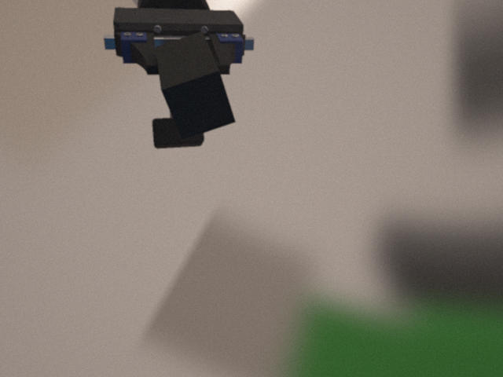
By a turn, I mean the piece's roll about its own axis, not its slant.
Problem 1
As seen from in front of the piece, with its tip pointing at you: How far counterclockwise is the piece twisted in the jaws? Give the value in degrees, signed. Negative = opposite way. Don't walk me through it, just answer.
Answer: 19
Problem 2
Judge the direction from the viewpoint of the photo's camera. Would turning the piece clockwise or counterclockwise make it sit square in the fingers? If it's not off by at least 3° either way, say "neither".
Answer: Clockwise
